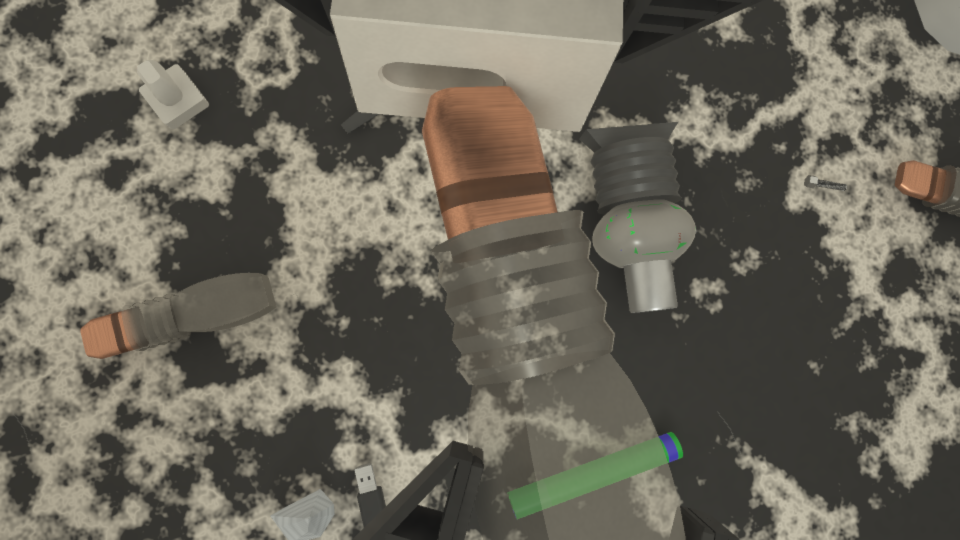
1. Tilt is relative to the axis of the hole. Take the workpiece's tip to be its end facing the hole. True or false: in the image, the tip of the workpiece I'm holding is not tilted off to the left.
False
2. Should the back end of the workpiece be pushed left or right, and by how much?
Left, 18°
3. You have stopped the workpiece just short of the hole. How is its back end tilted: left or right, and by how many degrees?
Right, 18°
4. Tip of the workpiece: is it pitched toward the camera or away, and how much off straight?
Toward, 7°
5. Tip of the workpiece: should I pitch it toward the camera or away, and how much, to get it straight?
Away, 7°
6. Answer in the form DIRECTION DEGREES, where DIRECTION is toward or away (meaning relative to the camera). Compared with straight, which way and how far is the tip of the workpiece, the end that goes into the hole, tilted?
toward 7
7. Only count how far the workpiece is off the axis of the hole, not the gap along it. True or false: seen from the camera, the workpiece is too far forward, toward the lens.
True
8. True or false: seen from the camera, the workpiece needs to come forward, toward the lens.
False
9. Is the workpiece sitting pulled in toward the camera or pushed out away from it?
Pulled in toward the camera, 2.4 mm.
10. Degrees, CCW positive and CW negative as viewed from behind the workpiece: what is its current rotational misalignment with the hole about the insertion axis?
-25°
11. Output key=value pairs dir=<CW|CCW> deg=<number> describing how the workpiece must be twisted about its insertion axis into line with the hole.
dir=CCW deg=25
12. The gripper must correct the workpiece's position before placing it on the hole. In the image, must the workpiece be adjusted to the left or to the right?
To the left
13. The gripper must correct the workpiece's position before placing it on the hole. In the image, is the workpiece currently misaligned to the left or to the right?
To the right
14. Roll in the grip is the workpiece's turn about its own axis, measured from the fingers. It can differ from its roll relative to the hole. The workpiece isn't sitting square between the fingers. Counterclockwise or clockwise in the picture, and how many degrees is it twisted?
Clockwise, 29°
